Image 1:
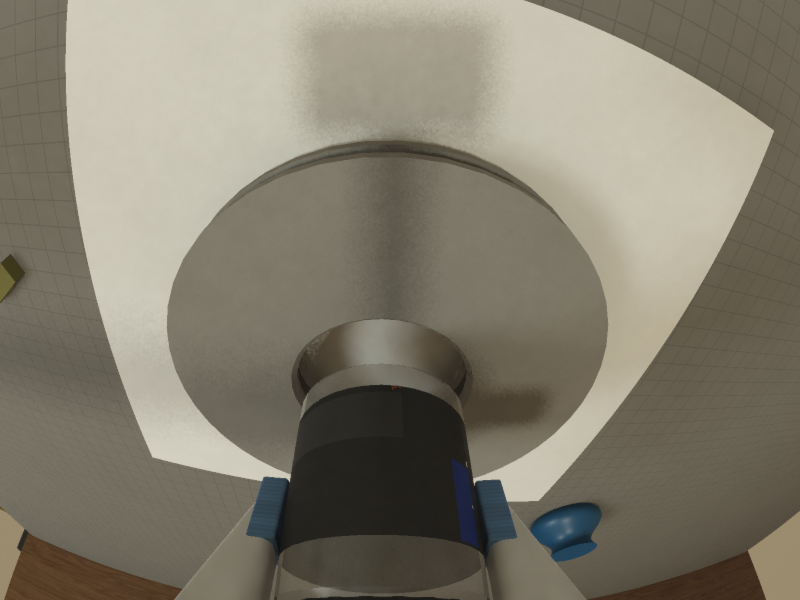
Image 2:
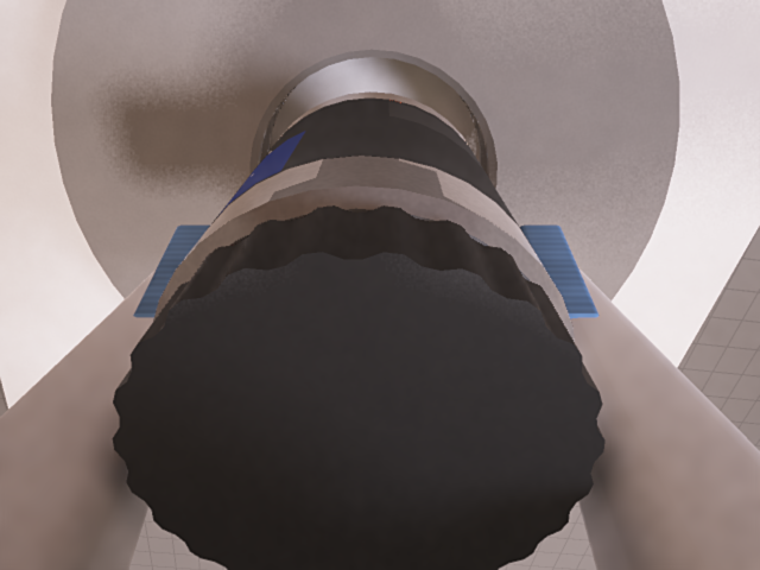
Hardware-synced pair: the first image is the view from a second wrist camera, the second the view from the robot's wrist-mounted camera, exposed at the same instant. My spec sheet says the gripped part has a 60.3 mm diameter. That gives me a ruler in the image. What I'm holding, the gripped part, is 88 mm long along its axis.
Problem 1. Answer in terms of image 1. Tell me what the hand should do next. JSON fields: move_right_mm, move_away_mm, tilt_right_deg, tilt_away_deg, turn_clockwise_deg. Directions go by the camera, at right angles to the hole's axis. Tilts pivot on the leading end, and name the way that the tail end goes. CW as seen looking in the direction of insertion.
{"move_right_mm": -0.2, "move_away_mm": 1.3, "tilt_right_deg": 0, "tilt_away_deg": 0, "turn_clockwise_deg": 0}
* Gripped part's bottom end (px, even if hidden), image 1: (382, 416)
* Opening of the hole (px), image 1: (382, 389)
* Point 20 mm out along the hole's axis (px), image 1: (381, 429)
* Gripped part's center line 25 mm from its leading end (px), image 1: (381, 472)
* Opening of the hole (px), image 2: (373, 184)
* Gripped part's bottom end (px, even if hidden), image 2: (372, 206)
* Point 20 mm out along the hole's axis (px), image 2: (372, 208)
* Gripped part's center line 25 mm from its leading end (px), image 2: (370, 244)
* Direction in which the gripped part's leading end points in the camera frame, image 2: [0.00, -0.48, 0.88]
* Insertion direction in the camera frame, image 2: [0.00, -0.48, 0.88]
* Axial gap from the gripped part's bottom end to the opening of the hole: 14.8 mm
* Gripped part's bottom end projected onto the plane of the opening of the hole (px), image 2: (373, 188)
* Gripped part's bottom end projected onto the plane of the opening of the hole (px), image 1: (382, 387)
